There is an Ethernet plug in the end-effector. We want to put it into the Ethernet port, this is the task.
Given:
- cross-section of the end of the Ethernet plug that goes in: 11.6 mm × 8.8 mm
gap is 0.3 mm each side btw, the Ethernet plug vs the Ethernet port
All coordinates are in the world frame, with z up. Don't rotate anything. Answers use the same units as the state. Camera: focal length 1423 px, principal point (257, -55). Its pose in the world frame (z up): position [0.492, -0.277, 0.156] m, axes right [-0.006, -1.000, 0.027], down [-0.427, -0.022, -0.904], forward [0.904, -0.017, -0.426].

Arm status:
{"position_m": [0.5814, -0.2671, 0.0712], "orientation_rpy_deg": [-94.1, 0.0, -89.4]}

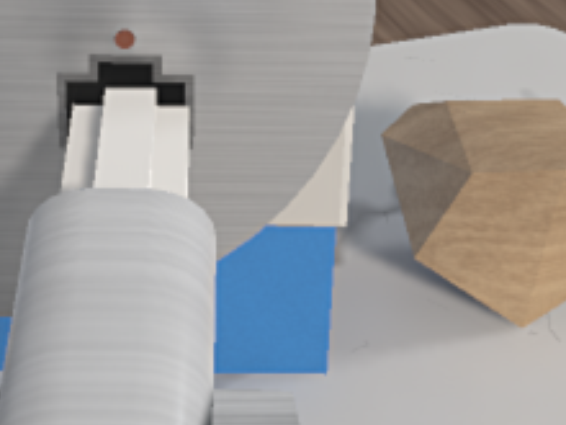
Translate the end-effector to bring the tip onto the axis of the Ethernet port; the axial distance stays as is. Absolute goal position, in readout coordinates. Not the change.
[0.5814, -0.2663, 0.0716]
